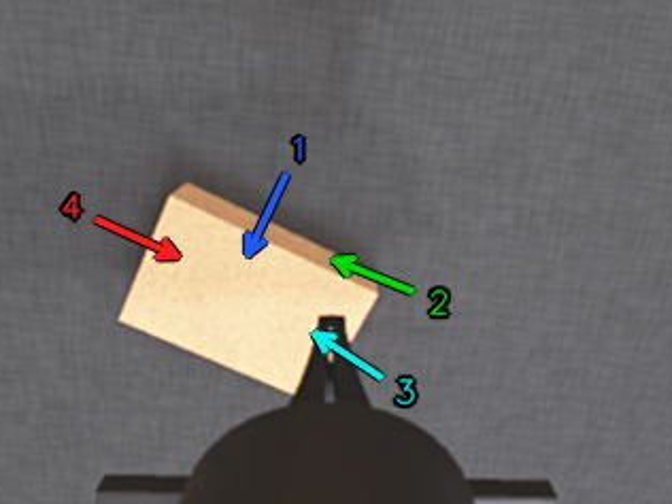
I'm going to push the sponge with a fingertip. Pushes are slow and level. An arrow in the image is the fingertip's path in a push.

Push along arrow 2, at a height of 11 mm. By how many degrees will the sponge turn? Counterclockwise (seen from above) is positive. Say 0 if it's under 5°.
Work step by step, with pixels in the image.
The push goes from [411, 291] to [334, 260].
In the image, it goes mostly left.
The center of mass is at [252, 294].
The push's line passes above the center of mass.
Pushing left, above the center of mass, turns it counterclockwise.
Answer: 13
